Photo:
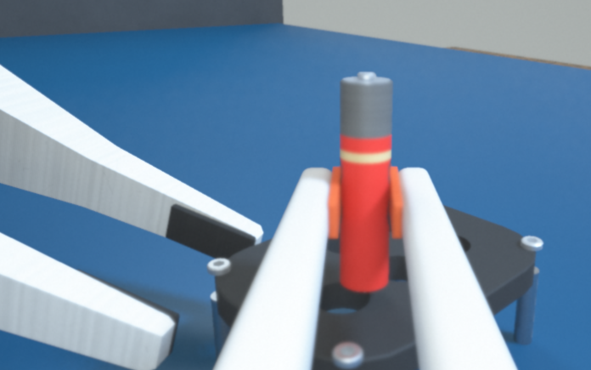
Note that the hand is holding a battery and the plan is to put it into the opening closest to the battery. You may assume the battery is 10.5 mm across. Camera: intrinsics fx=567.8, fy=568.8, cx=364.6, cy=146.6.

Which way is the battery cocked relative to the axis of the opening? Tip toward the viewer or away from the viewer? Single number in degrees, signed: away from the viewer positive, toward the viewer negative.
-3

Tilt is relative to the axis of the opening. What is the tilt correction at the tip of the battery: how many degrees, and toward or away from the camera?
3° away from the camera

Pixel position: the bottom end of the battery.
(364, 281)

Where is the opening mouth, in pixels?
(341, 297)

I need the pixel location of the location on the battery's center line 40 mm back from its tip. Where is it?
(366, 99)

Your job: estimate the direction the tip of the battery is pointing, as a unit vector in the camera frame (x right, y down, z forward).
[-0.01, 0.97, 0.24]

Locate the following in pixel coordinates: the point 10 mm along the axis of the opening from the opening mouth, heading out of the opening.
(341, 256)

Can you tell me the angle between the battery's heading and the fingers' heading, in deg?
95°

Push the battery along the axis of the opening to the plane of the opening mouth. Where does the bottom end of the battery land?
(363, 296)

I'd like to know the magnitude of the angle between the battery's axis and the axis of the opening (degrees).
3°
